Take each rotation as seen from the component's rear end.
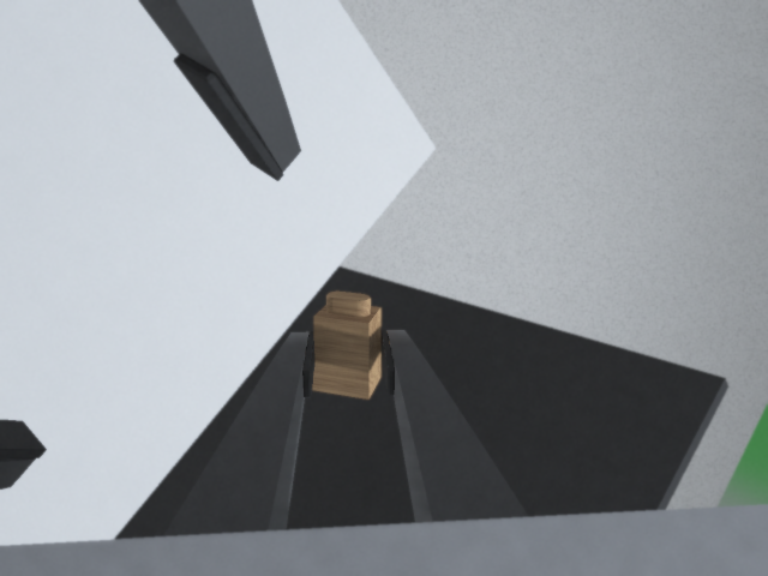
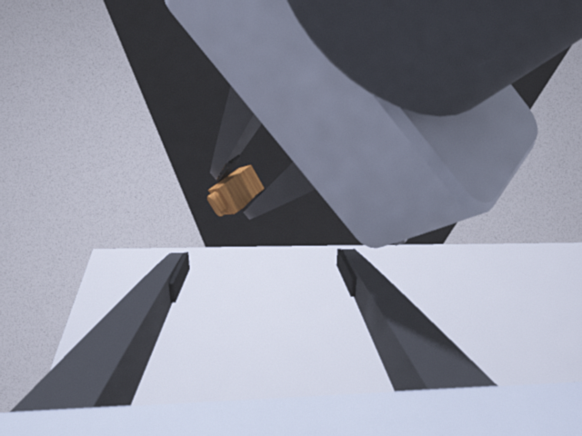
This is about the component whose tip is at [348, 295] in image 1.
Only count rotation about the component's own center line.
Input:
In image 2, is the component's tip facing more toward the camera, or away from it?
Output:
toward
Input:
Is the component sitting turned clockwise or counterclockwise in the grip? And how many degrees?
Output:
counterclockwise, 19 deg
